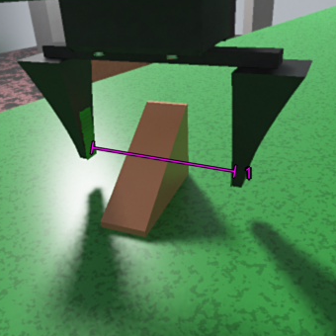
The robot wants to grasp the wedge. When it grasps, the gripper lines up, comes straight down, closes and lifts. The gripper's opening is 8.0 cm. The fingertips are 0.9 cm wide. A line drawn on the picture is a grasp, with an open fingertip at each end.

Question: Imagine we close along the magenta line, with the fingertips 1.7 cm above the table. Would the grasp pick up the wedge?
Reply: Yes.
